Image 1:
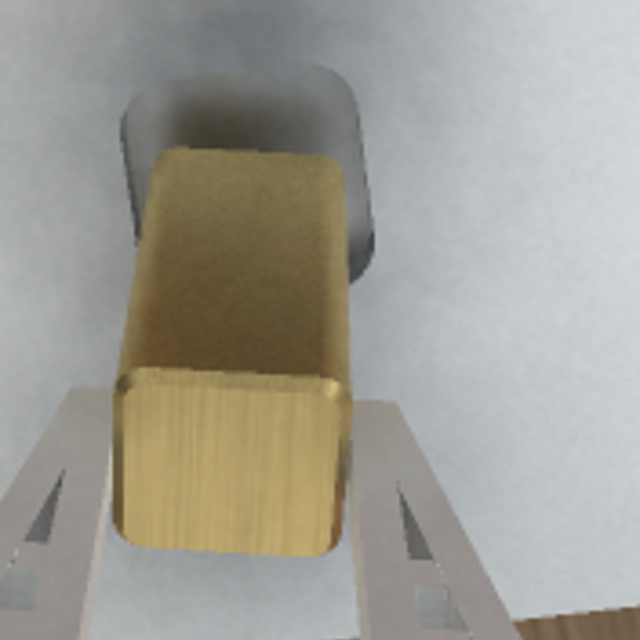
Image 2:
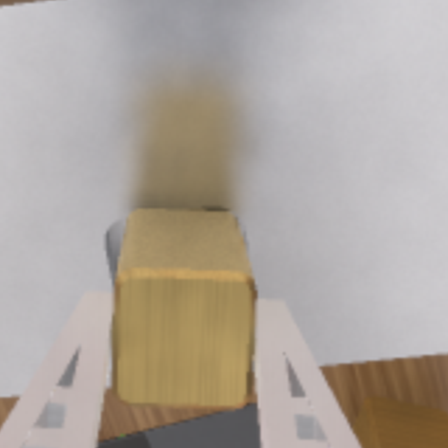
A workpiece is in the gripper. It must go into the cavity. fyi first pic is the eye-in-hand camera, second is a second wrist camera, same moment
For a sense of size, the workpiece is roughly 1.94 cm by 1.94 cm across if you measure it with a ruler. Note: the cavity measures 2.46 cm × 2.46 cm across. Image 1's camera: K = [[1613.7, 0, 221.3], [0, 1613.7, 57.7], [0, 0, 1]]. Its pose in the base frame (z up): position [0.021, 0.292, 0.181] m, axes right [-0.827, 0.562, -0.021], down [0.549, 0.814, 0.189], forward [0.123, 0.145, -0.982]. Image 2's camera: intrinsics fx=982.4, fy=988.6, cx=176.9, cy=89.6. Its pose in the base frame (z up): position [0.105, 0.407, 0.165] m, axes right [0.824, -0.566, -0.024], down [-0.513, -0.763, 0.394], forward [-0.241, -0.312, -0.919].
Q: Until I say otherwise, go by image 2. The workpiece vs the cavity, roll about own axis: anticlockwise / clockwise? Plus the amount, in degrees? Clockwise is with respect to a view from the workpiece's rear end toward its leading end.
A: 10.2° clockwise
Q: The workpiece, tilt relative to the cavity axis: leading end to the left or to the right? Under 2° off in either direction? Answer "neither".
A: neither
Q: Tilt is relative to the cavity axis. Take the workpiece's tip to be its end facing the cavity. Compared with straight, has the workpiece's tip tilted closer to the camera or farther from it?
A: Farther from the camera.
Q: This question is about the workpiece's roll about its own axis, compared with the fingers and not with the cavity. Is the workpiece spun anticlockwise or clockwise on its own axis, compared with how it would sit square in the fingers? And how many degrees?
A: 0.1° anticlockwise
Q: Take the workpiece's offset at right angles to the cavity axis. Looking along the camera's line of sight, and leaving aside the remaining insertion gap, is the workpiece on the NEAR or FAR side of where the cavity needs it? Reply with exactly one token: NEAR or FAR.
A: NEAR
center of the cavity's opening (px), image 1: [248, 187]
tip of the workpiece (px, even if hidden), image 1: [245, 228]
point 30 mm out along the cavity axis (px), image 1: [246, 282]
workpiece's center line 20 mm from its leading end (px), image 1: [237, 350]
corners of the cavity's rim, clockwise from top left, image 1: [112, 87], [351, 56], [380, 285], [147, 315]
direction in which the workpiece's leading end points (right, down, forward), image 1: [0.05, -0.46, 0.88]
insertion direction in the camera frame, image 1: [0.02, -0.19, 0.98]
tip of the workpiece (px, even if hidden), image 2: [181, 264]
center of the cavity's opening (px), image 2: [180, 272]
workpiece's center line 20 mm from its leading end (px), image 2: [182, 302]
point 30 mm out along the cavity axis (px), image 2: [176, 387]
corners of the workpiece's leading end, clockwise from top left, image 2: [131, 212], [234, 215], [229, 315], [128, 311]
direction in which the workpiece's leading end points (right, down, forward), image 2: [-0.01, -0.11, 0.99]
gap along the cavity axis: 2.8 mm
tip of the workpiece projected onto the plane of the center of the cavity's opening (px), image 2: [181, 255]
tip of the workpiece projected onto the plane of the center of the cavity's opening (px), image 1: [246, 220]
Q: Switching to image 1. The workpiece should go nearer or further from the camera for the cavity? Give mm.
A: Nearer, 3.5 mm.
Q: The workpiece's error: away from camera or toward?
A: Away from the camera.
